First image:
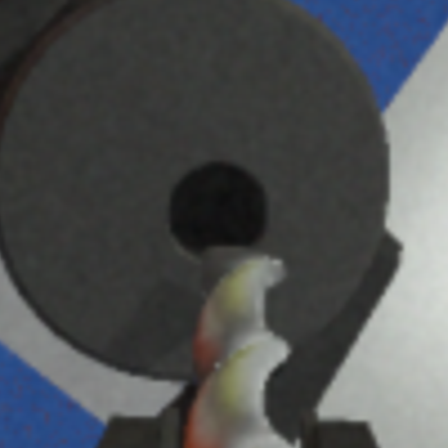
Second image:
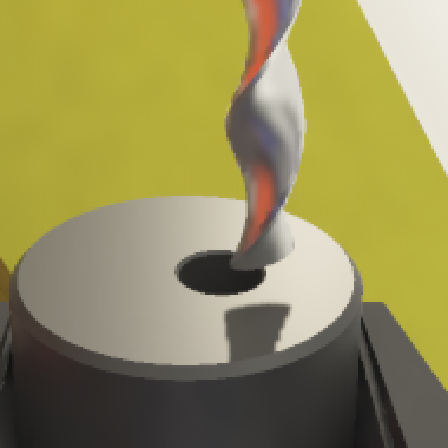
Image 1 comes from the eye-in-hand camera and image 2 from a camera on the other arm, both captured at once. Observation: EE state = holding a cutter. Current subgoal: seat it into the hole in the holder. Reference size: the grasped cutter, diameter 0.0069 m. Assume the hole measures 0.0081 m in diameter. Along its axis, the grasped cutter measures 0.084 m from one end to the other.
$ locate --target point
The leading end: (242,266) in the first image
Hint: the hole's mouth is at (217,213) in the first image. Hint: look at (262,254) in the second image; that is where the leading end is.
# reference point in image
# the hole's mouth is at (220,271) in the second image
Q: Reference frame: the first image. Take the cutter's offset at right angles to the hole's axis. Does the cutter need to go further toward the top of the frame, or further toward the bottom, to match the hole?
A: Further toward the top
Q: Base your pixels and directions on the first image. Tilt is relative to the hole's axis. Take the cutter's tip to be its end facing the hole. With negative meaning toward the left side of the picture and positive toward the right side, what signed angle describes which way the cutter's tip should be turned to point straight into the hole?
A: -9.5°
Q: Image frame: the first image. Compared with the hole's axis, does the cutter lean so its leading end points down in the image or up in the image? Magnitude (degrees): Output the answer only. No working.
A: 8.7 deg up
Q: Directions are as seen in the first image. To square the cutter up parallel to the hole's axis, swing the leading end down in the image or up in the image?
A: down
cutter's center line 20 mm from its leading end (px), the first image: (240,358)
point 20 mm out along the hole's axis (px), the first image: (257,254)
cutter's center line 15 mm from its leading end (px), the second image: (264,120)
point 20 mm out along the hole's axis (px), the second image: (222,72)
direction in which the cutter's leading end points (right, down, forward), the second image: [0.02, 0.87, 0.50]
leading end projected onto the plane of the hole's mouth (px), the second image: (262,281)
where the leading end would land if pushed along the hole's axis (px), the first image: (237,260)
